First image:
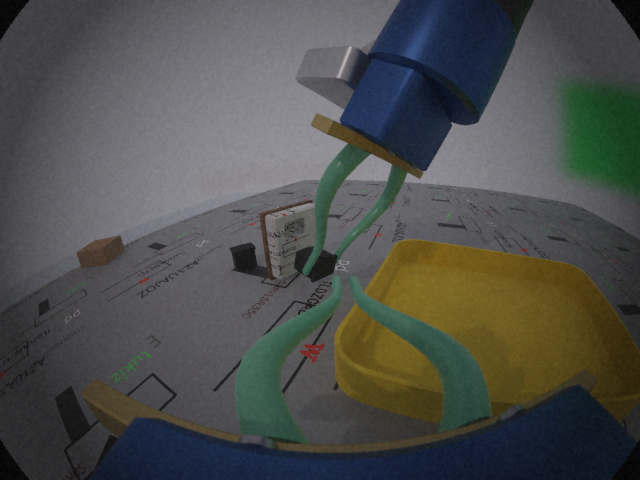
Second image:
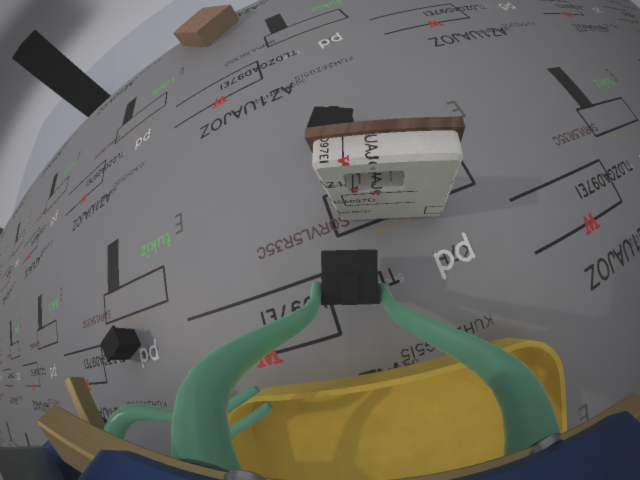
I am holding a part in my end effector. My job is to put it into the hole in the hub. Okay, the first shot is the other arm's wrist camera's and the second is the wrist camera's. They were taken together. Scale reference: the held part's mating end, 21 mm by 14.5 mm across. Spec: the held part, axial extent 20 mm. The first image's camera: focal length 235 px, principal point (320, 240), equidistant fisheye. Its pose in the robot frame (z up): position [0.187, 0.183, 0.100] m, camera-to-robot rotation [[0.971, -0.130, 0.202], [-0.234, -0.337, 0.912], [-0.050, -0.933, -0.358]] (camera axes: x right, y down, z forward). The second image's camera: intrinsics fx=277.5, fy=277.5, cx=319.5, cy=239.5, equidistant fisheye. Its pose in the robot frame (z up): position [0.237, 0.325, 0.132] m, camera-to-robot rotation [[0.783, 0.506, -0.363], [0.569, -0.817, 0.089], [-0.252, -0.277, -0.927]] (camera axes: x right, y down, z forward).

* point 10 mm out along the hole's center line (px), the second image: (376, 207)
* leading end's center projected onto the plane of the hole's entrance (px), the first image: (285, 249)
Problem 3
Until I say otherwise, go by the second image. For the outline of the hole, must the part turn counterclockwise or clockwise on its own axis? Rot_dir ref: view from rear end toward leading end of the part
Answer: counterclockwise
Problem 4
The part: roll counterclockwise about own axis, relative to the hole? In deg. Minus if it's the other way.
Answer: -7
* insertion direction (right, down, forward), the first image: [-0.74, -0.21, 0.64]
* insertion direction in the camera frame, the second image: [0.04, -0.96, 0.28]
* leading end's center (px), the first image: (305, 256)
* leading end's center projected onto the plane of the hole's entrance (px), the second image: (349, 199)
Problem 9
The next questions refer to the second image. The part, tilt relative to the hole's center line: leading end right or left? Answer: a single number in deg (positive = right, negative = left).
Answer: -1
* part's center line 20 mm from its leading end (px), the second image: (350, 302)
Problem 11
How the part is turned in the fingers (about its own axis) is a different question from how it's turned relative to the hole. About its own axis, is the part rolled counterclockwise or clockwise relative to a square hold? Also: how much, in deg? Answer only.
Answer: counterclockwise, 7 degrees
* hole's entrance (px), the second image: (374, 182)
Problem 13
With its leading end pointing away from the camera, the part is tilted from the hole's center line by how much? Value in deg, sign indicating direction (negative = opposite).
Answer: -10
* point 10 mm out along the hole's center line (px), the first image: (303, 231)
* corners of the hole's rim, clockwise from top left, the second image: (341, 174), (404, 170), (404, 189), (348, 193)
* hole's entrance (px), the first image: (295, 229)
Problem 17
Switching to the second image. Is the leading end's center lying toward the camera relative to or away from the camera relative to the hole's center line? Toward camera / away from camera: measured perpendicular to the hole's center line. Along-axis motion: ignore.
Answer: away
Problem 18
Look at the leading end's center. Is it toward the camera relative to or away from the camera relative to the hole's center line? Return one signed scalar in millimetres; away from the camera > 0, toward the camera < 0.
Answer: 15
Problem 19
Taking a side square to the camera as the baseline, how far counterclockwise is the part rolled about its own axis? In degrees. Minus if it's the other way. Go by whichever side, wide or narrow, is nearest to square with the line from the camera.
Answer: 1
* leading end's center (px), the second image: (349, 251)
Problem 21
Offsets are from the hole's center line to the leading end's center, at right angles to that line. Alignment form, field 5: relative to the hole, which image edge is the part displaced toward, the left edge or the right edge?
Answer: Left edge
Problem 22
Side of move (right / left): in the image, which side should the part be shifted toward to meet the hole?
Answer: Right
